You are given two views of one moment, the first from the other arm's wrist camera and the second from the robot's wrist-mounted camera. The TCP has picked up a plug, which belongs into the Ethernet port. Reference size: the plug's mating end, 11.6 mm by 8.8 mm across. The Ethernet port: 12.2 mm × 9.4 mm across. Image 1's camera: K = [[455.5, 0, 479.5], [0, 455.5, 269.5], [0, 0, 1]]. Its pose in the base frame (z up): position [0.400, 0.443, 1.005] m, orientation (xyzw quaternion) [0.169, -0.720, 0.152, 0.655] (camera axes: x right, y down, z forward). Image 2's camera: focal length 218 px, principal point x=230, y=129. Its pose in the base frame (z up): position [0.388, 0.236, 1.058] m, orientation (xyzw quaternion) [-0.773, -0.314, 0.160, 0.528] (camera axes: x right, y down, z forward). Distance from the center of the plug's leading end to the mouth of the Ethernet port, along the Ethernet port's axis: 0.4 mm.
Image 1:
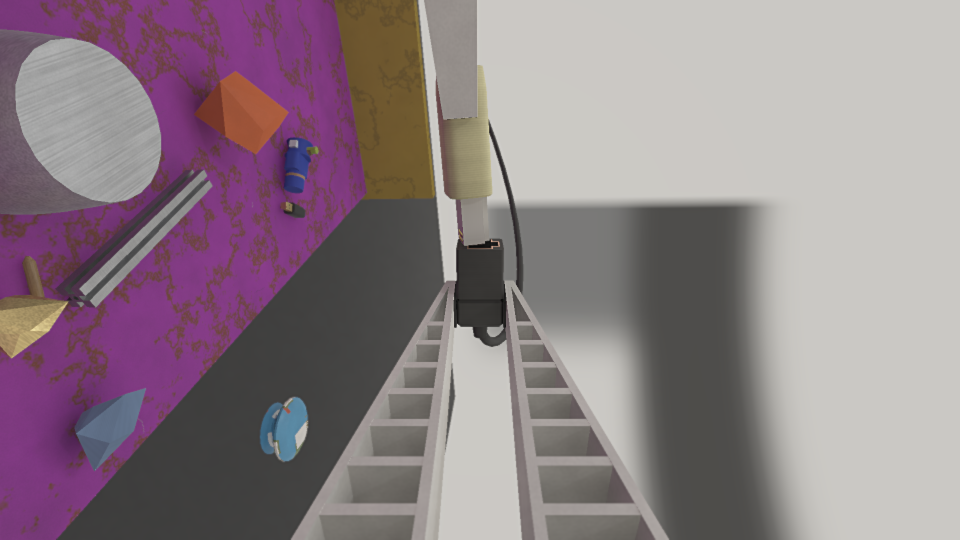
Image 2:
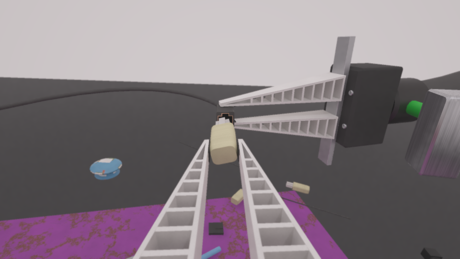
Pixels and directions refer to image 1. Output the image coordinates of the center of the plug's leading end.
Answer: x=471, y=241

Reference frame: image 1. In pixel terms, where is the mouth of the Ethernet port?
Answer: x=480, y=244

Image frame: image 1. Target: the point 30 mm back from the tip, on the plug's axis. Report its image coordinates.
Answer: x=464, y=145

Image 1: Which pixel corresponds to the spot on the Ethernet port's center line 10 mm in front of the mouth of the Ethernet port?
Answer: x=480, y=213

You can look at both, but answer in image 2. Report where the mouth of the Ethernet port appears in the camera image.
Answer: x=225, y=120

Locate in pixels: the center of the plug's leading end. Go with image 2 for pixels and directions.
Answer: x=223, y=123

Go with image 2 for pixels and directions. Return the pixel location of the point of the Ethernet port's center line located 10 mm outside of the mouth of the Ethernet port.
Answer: x=225, y=124

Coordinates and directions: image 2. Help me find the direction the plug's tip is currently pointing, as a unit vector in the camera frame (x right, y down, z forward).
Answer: [-0.04, -0.43, 0.90]

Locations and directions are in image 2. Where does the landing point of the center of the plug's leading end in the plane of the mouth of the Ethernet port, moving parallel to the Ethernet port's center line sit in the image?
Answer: x=223, y=123

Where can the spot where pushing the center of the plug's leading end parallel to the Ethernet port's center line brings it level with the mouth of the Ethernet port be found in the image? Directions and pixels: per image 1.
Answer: x=471, y=242

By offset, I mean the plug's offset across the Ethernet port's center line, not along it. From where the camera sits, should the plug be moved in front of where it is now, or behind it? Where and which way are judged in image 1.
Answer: in front

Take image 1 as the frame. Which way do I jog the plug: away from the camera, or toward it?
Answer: toward

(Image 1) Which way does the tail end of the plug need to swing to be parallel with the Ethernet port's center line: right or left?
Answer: right

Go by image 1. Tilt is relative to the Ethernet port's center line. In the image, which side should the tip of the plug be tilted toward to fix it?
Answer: Left

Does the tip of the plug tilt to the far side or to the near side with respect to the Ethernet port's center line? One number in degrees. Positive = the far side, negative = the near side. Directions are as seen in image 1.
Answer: 0

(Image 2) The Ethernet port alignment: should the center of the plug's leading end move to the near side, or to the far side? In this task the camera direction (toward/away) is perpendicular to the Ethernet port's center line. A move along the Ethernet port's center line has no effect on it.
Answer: near side

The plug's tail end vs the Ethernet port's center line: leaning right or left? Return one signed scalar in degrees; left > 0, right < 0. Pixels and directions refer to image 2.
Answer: 0

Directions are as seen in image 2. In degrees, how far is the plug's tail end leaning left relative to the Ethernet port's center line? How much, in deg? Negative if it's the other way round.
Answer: 0
